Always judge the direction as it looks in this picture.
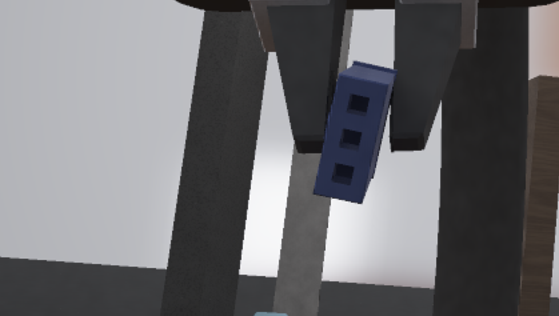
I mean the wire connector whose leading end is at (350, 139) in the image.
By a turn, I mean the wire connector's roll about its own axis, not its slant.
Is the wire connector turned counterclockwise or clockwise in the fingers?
clockwise

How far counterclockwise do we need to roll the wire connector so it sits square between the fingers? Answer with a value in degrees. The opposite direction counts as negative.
14
